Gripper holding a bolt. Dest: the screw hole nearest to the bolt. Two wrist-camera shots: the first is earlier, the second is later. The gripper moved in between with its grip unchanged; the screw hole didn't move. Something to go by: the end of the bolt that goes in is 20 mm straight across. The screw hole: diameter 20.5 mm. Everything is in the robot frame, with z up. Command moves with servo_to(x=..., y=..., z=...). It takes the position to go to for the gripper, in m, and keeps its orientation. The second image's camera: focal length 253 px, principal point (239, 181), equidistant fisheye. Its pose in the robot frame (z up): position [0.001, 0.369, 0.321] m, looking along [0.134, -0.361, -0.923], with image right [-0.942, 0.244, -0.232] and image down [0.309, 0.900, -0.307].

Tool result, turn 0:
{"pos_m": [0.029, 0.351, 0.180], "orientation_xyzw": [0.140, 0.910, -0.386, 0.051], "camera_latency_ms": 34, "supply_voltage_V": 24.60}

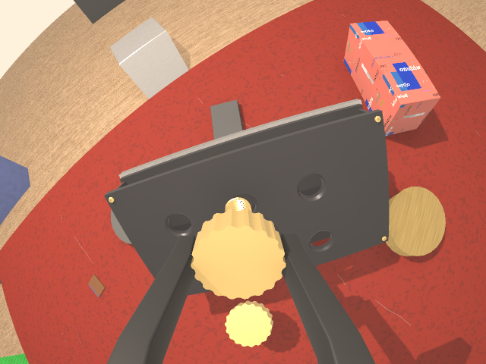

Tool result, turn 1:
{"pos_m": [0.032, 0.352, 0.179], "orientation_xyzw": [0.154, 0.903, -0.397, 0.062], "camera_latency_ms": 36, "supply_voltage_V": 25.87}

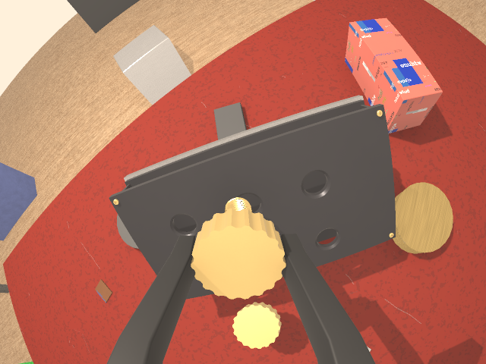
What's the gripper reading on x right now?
0.032 m
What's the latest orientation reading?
[0.154, 0.903, -0.397, 0.062]
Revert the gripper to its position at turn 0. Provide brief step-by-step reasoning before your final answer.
Now at [0.032, 0.352, 0.179]
Move by [-0.003, -0.001, 0.001]
x: 0.032 - 0.003 = 0.029
y: 0.352 - 0.001 = 0.351
z: 0.179 + 0.001 = 0.180
Answer: servo_to(x=0.029, y=0.351, z=0.180)
